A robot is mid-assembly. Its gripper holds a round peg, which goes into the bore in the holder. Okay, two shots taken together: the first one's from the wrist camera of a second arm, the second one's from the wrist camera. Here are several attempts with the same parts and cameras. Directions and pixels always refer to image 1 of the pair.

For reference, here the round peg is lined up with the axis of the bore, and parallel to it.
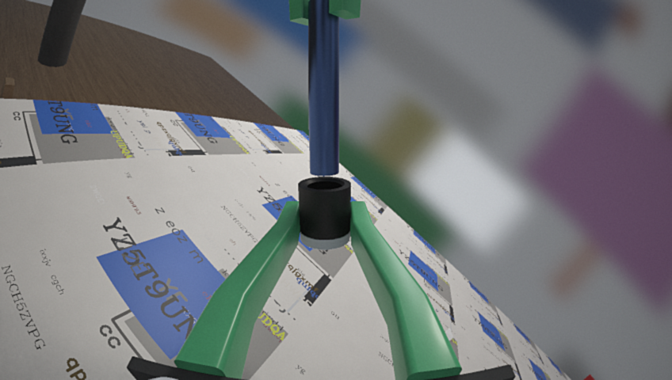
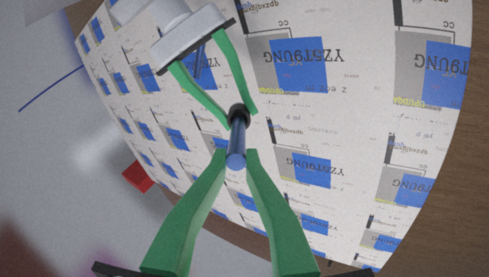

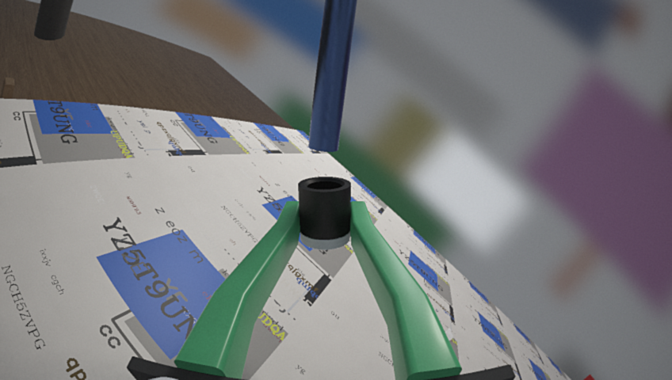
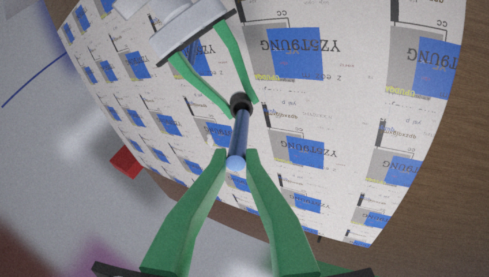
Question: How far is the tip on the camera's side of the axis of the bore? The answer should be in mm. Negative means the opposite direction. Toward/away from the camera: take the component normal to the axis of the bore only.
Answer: 0.9
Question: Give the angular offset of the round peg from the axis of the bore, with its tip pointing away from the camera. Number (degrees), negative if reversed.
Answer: 4
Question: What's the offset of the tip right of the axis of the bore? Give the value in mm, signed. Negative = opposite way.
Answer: -0.5
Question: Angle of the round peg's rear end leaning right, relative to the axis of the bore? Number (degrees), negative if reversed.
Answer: 7
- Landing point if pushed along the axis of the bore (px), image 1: (323, 183)

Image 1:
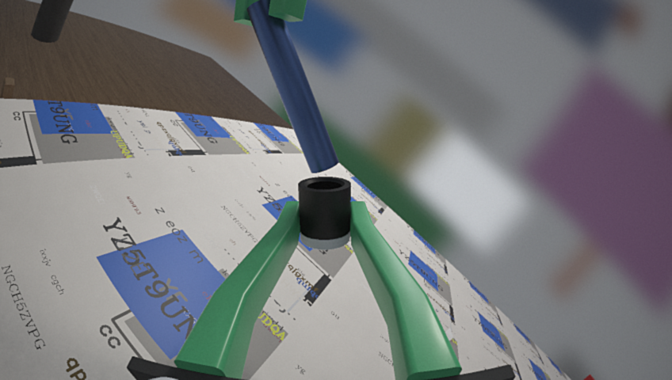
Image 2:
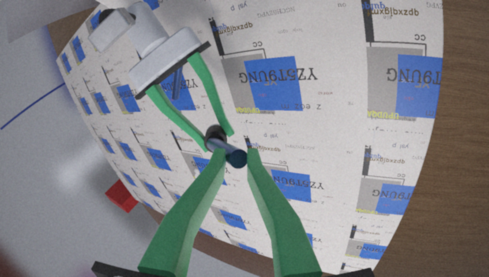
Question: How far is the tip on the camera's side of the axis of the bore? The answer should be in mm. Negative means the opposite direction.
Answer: 3.4
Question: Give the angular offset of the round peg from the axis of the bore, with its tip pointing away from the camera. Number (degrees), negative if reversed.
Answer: 1
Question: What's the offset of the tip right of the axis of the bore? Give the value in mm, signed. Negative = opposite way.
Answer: 0.3
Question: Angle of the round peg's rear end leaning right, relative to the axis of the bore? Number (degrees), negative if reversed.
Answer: -20
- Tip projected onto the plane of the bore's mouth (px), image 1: (325, 185)
